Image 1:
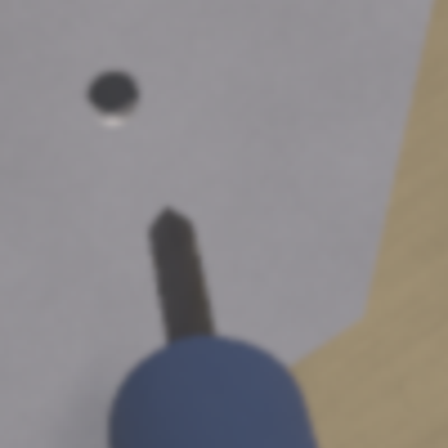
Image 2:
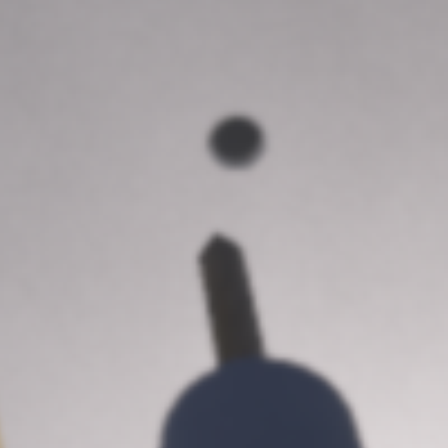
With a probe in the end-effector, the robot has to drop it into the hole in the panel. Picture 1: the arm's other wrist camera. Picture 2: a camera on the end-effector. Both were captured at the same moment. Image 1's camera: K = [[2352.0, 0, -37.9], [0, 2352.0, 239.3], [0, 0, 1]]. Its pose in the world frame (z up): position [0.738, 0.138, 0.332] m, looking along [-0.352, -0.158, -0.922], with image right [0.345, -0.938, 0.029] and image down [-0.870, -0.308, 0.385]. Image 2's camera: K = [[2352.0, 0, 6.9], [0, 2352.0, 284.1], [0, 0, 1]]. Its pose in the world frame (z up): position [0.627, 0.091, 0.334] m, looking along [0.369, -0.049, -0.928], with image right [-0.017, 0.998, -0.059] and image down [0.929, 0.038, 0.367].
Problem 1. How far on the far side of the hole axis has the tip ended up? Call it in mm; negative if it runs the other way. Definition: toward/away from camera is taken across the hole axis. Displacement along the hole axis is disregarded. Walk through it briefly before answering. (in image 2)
Image 2: tip at [216, 234], hole at [236, 142]
Image 1: tip at [167, 209], hole at [113, 97]
Let g be the gap along the axis, d the offset away from image 2's camera, and s the offset to the right in image 2
s ≈ -2.1 mm
In image 2 it looks 6.4 mm out along the axis: 0.31 g + 0.95 d + 0.02 s = 6.4
In image 1 it looks 8.7 mm out along the axis: 0.34 g - 0.83 d - 0.45 s = 8.7
Solving: g = 21.9 mm, d = -0.4 mm
=> -0.4
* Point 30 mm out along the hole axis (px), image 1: [152, 242]
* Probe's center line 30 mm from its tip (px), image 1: [200, 389]
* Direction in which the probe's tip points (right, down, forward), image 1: [0.01, -0.37, 0.93]
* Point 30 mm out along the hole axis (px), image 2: [250, 279]
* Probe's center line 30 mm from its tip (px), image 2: [251, 411]
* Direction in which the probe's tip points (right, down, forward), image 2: [0.01, -0.37, 0.93]
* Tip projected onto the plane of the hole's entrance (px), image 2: [210, 139]
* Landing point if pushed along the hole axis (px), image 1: [137, 107]
